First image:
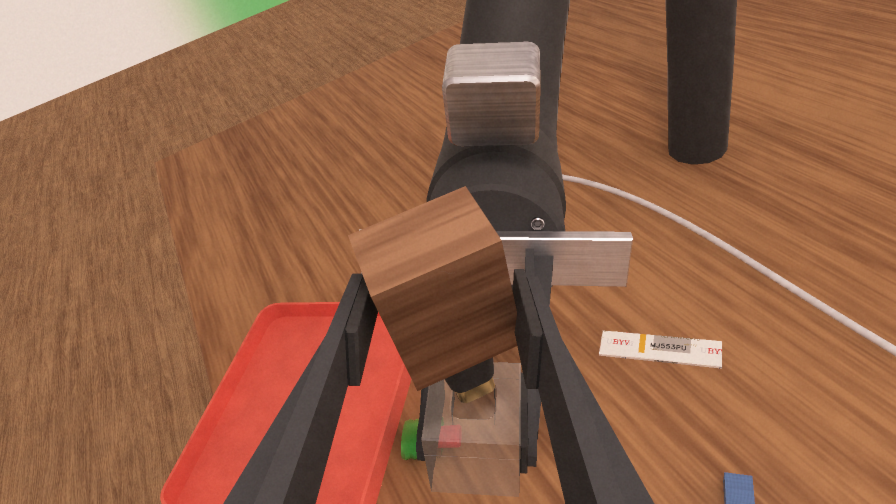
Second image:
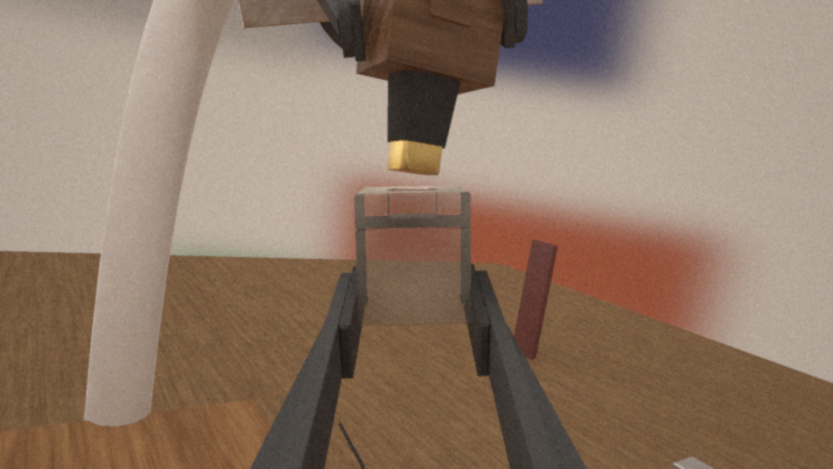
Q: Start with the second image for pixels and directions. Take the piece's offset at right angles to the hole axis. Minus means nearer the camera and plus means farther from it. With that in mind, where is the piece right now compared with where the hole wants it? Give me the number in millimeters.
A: -2 mm
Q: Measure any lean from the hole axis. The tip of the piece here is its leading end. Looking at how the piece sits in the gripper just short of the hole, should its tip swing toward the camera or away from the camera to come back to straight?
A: Its tip should swing 4.6° away from the camera.
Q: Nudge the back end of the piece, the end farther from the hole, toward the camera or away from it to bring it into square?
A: Toward the camera
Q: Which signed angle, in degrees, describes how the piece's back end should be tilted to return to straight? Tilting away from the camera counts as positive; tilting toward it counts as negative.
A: -4.6°
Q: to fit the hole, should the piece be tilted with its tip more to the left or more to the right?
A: right
